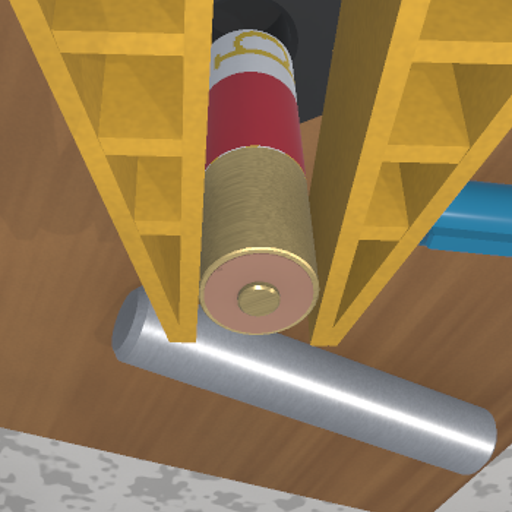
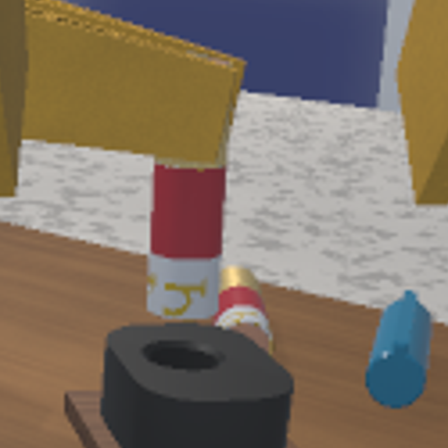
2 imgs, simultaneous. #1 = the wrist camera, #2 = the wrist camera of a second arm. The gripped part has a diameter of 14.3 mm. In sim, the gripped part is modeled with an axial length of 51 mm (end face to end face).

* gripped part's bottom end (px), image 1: (246, 71)
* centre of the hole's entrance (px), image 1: (244, 44)
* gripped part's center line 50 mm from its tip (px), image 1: (258, 295)
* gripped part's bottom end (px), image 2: (182, 310)
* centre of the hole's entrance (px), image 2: (183, 354)
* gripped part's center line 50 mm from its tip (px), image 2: (195, 60)
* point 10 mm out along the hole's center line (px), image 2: (187, 308)
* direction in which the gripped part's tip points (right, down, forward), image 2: [-0.04, 0.98, 0.21]
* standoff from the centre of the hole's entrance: 9.4 mm
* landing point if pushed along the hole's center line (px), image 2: (178, 354)
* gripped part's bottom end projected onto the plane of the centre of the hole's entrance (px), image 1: (244, 38)

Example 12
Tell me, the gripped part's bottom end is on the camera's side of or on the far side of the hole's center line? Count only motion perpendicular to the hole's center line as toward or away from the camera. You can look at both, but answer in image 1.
camera's side

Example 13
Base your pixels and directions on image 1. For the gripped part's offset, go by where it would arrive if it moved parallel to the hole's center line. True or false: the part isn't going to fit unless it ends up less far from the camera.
False

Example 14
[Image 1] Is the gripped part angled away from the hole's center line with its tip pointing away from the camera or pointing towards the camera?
away

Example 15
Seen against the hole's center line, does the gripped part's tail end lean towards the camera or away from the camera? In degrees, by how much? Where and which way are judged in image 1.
towards, 2°
